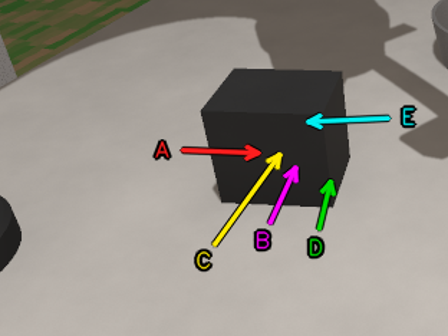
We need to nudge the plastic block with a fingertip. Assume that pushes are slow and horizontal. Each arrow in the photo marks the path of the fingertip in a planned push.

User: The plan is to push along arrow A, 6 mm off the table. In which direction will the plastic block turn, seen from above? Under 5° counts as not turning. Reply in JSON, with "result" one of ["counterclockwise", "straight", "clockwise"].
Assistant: {"result": "clockwise"}

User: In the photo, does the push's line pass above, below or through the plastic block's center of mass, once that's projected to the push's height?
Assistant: Above it

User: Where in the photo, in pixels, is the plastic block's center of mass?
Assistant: (282, 136)

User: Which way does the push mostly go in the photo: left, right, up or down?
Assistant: right

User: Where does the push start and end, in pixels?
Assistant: From (183, 150) to (258, 153)
